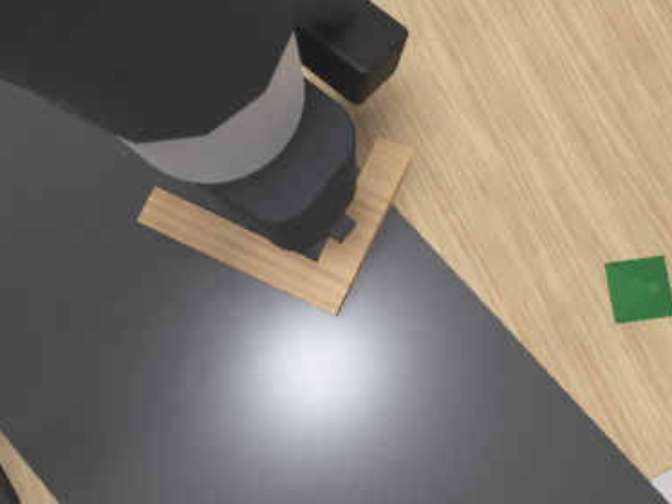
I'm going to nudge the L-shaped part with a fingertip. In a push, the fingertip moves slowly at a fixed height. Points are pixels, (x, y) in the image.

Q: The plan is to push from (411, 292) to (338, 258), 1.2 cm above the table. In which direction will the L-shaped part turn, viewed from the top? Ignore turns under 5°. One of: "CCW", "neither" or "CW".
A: neither
